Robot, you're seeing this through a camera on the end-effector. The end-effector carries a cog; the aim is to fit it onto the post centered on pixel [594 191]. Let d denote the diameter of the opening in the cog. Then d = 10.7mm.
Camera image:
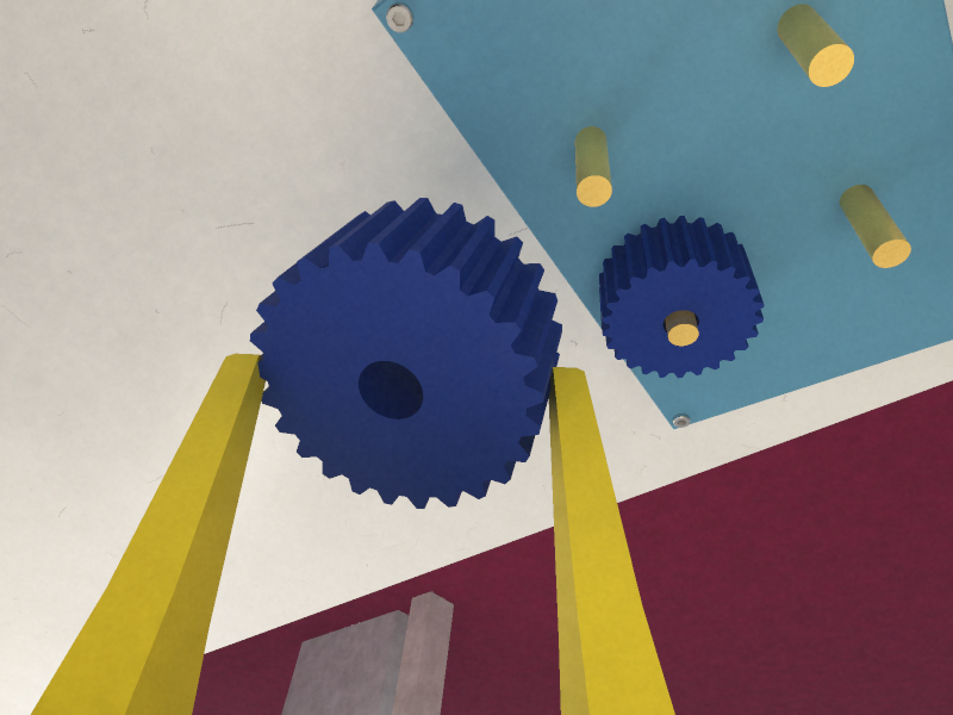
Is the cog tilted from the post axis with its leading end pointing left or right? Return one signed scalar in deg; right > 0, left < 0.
8

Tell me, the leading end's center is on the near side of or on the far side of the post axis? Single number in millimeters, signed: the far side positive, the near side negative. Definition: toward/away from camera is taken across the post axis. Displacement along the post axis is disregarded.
-4.4

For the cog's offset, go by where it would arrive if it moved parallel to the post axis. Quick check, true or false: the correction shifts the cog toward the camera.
False

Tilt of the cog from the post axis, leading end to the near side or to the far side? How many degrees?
14° to the far side

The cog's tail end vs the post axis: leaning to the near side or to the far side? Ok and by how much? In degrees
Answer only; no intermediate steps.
14° to the near side

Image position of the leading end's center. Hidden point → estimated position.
(433, 325)

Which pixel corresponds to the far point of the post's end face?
(591, 206)

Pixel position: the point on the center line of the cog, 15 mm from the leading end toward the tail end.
(407, 365)

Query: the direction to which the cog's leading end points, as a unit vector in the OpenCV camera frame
[0.23, -0.48, 0.84]

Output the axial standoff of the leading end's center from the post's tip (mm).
60.6

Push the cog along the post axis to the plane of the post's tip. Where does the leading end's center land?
(467, 169)

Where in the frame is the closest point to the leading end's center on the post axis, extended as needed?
(605, 354)

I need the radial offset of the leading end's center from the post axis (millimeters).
32.7
